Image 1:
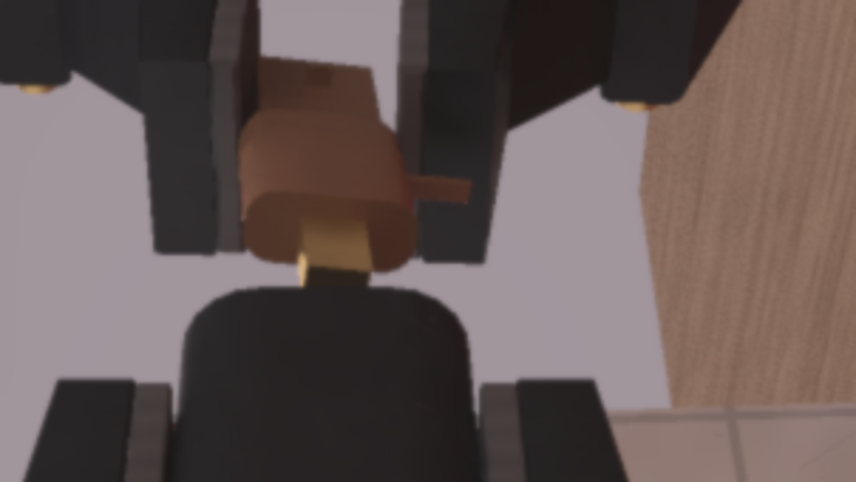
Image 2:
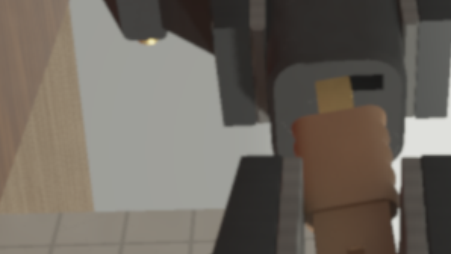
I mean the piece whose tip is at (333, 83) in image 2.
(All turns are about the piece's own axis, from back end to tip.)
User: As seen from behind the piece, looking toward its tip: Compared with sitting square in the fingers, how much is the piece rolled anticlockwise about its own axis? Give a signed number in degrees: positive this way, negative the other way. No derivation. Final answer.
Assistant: +7
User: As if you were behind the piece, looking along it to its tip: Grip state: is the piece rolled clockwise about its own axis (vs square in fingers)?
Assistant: No
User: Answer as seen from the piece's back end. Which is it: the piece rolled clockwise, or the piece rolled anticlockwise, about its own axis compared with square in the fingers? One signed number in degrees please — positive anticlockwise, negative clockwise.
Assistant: +7
